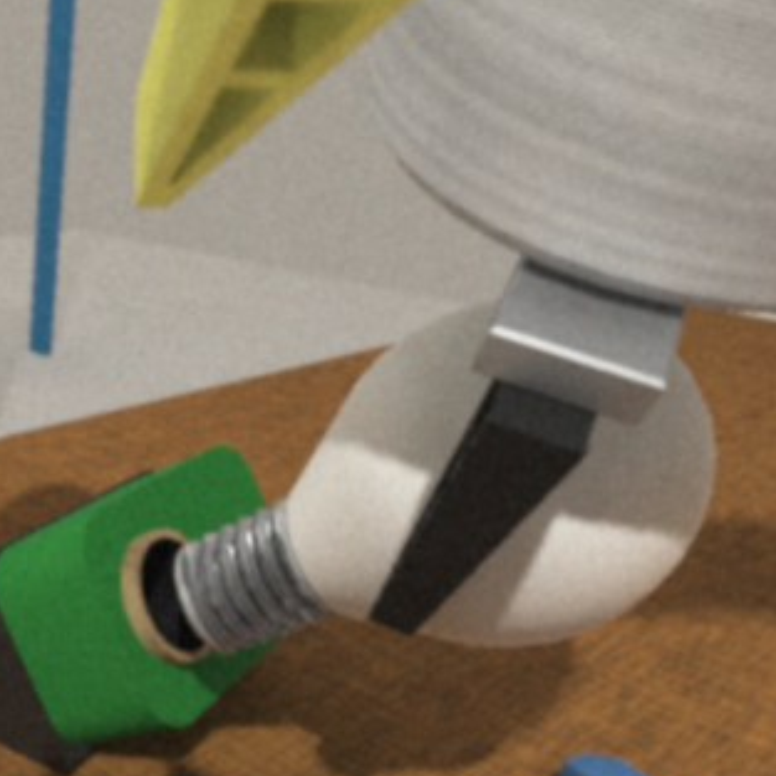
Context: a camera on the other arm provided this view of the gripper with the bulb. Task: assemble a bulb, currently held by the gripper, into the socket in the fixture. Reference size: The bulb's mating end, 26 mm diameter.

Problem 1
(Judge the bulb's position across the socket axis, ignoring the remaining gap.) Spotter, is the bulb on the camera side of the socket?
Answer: Yes
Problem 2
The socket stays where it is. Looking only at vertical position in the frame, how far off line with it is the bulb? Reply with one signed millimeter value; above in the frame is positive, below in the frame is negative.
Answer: -3.0 mm
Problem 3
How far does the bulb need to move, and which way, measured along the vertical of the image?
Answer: 3.0 mm toward the top
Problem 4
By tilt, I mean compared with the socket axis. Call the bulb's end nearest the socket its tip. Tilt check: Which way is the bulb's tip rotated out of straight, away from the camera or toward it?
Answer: The tip is rotated 7° toward the camera.
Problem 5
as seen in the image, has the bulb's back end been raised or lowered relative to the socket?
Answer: it's been raised.
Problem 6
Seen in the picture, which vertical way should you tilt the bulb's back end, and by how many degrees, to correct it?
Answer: Down, 6°
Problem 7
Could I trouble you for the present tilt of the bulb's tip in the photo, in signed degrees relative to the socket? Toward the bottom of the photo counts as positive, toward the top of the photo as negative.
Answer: +6°
